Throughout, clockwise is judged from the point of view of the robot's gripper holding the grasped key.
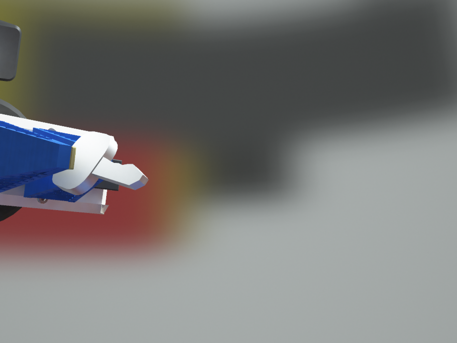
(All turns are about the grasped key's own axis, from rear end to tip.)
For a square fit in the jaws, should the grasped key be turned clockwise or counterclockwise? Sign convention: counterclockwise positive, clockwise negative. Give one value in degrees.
-27.4
